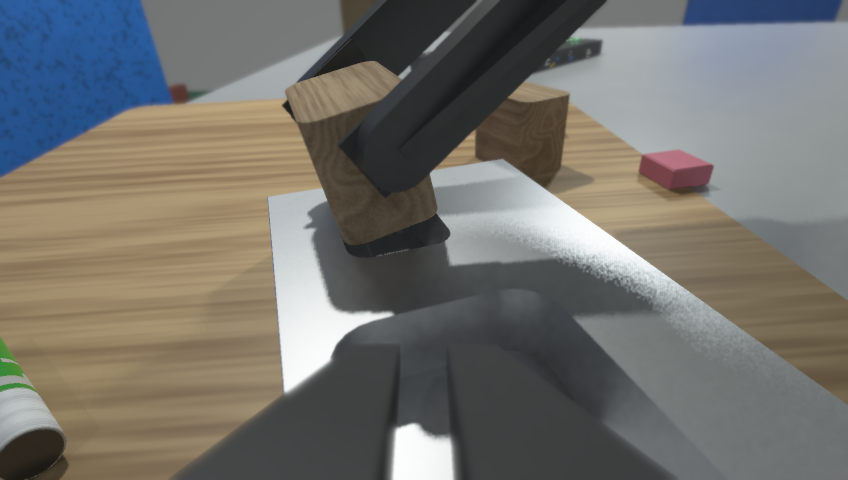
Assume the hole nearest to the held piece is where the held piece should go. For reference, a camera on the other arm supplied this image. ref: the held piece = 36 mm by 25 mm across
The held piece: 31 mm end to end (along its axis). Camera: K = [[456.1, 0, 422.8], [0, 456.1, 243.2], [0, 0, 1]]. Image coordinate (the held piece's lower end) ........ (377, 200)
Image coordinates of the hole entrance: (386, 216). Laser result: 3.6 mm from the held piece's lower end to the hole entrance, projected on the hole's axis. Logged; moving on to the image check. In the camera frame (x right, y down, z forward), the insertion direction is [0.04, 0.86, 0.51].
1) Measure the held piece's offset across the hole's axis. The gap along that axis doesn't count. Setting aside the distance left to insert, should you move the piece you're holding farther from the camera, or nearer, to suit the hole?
Nearer

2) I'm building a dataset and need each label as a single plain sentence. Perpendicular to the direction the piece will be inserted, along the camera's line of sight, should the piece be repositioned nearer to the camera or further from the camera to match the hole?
It should be repositioned nearer to the camera.

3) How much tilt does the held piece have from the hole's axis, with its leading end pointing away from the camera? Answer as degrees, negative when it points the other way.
4

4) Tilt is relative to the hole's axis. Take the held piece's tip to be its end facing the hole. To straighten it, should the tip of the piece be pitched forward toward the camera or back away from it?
The tip should be pitched forward toward the camera.

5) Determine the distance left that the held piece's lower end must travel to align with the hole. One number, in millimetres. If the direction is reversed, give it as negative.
-1.9

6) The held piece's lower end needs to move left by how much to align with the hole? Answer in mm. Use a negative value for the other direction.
-1.9

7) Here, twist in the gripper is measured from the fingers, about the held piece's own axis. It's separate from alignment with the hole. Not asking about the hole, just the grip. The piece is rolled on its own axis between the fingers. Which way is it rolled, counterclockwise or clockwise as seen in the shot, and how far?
Clockwise, 12°

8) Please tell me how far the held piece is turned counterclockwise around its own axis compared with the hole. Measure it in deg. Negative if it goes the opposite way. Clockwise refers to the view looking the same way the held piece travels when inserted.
1

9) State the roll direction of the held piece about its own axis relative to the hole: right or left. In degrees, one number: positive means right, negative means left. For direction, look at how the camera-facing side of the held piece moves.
1

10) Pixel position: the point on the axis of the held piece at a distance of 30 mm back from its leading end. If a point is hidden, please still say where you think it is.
(342, 92)

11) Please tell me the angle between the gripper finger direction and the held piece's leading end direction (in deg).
68°

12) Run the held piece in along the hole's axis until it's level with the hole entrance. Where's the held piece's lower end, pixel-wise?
(378, 212)

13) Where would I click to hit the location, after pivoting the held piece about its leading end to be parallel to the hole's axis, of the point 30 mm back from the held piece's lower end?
(366, 86)
